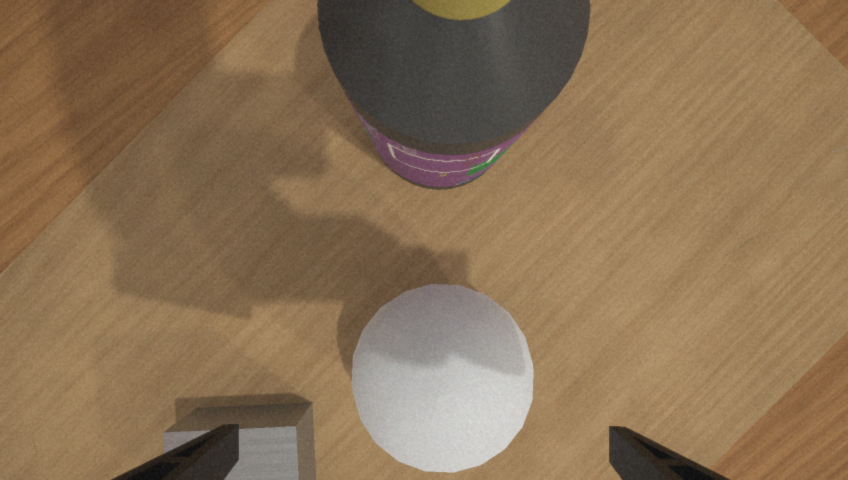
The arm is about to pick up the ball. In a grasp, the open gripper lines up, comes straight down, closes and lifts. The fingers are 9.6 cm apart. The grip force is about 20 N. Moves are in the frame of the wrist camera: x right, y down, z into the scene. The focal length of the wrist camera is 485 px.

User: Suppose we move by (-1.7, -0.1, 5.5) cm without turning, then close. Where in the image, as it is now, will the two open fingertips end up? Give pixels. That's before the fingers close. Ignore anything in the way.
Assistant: (248, 379) and (506, 380)

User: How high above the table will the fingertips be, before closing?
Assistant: 5.3 cm

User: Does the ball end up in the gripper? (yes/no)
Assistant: no

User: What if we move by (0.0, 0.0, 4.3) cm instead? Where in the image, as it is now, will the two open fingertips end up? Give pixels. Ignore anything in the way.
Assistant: (286, 390) and (561, 391)

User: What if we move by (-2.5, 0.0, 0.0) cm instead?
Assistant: (142, 442) and (512, 444)
